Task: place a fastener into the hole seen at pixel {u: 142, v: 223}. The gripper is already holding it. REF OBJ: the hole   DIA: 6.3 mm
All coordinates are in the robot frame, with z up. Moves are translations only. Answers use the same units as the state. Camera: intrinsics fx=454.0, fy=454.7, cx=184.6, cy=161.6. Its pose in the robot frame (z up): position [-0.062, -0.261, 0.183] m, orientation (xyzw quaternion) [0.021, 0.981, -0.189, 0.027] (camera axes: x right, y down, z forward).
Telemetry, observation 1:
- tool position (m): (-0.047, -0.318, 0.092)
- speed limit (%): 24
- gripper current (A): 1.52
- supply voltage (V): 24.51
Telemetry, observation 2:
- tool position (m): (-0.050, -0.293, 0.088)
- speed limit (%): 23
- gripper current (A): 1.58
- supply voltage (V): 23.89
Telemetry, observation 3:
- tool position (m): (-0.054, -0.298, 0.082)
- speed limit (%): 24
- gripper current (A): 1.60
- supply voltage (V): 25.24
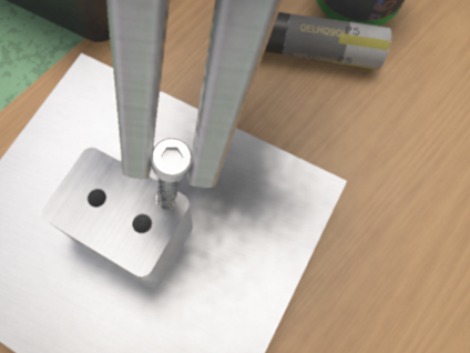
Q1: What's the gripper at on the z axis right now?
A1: 0.082 m
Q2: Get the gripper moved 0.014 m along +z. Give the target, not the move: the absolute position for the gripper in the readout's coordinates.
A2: (-0.054, -0.298, 0.096)
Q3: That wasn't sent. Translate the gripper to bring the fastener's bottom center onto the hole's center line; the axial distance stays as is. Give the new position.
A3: (-0.046, -0.291, 0.082)
